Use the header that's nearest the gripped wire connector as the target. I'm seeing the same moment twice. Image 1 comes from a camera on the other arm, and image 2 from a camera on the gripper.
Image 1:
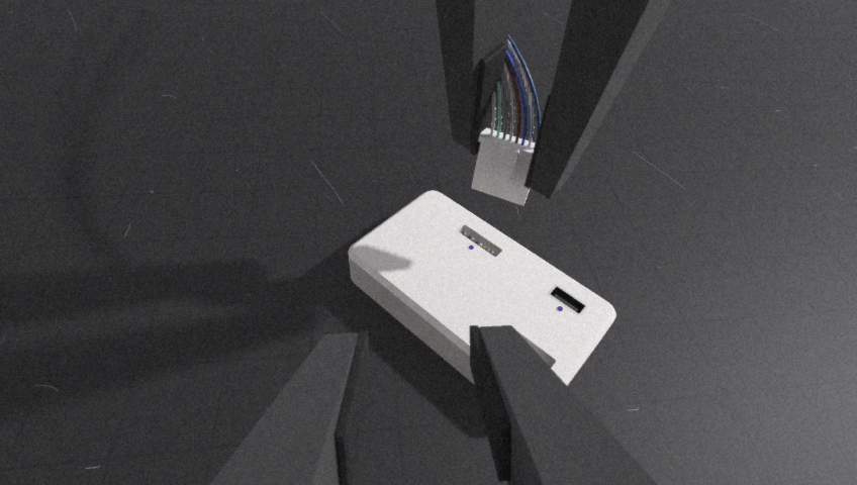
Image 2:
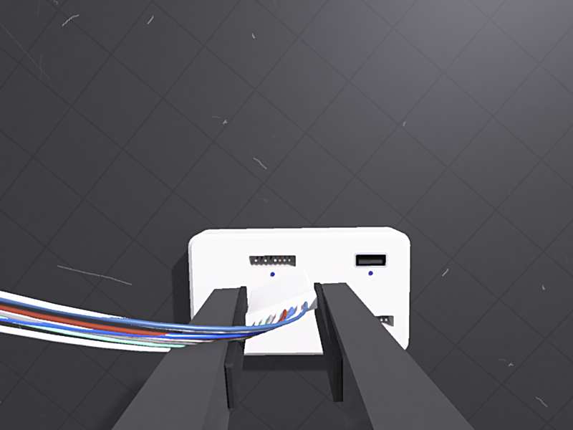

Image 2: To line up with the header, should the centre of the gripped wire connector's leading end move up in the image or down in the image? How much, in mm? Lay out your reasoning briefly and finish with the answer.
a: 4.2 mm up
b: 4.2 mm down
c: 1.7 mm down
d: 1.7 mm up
Leading end at (280, 285), header at (272, 261)
Gap along the axis ≈ 29.8 mm
Pushed straight in, it lands at (282, 265)
Its miss has a component of 4.0 px down in the image
Scale that way ≈ 2.38 px/mm
Offset = 4.0 / 2.38 = 1.7 mm
Answer: d
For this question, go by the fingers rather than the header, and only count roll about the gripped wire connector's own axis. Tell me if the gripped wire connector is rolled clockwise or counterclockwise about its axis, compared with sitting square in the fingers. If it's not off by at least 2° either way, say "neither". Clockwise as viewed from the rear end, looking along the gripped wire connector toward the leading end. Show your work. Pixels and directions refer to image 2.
Across its leading end, its midline runs from (253, 296) to (307, 275)
Square in the fingers, that would run from (251, 287) to (309, 284)
So it's rolled about 19° counterclockwise
Answer: counterclockwise
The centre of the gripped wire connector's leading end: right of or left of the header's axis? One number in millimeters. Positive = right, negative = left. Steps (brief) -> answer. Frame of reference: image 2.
Leading end at (280, 285), header at (272, 261)
Gap along the axis ≈ 29.8 mm
Pushed straight in, it lands at (282, 265)
Its miss has a component of 10.3 px right
Scale that way ≈ 2.42 px/mm
Offset = 10.3 / 2.42 = 4.3 mm
Answer: 4.3
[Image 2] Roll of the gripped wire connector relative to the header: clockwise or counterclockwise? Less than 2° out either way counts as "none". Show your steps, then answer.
Across its leading end, its midline runs from (253, 296) to (307, 275)
Matched to the header, that would run from (251, 286) to (309, 285)
So it's rolled about 20° counterclockwise
Answer: counterclockwise
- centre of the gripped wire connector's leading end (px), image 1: (498, 193)
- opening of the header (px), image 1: (479, 240)
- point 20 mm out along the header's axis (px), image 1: (487, 204)
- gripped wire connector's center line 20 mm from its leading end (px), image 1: (511, 148)
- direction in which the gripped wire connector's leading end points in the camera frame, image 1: [-0.08, 0.62, 0.78]
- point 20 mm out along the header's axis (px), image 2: (269, 273)
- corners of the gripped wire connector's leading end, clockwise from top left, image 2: (251, 290), (304, 269), (309, 281), (256, 302)
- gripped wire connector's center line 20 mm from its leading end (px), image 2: (281, 308)
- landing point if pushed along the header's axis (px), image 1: (485, 248)
